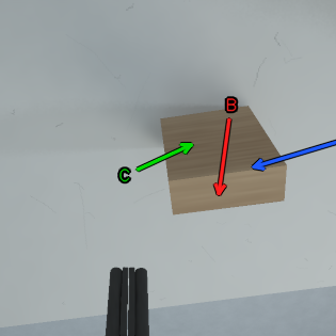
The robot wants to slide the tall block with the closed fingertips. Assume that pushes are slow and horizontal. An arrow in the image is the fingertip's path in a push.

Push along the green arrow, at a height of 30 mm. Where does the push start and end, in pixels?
From [137, 169] to [190, 144]

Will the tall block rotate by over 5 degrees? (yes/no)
yes
